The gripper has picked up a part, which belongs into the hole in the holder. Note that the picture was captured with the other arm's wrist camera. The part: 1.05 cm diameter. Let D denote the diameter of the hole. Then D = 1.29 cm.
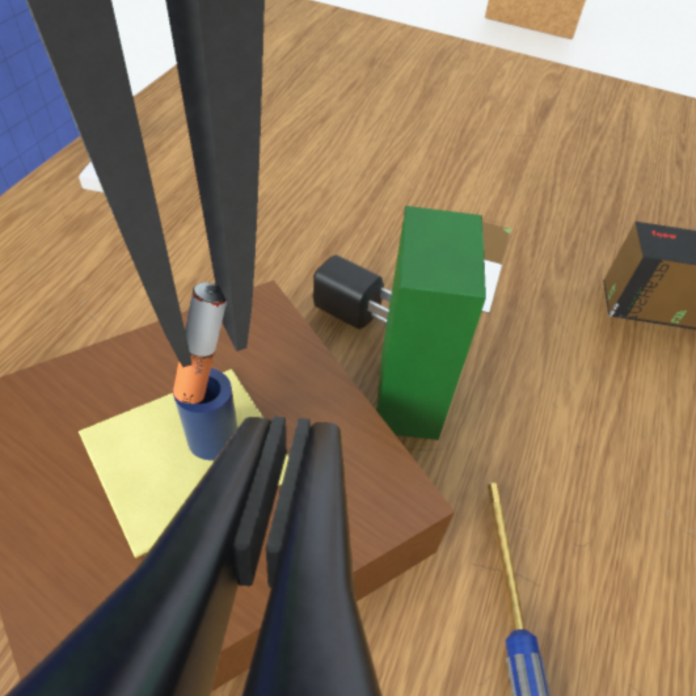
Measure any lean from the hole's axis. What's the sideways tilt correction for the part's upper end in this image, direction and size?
Left, 18°
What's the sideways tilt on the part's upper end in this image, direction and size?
Right, 18°
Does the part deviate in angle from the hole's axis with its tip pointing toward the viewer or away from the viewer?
Toward
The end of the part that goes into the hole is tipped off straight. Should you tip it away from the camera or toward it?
away
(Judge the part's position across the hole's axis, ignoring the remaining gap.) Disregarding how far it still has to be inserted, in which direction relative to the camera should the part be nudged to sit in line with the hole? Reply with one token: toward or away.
away
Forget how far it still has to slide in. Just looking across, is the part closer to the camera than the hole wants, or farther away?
closer
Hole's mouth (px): (202, 389)
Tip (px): (188, 393)
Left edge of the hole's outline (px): (184, 393)
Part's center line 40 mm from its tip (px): (208, 302)
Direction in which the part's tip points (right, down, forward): [-0.34, 0.69, 0.64]
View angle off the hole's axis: 39°
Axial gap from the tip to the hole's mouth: 1.7 mm
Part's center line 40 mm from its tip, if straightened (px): (167, 312)
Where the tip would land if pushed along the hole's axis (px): (189, 396)
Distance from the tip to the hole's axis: 5.3 mm
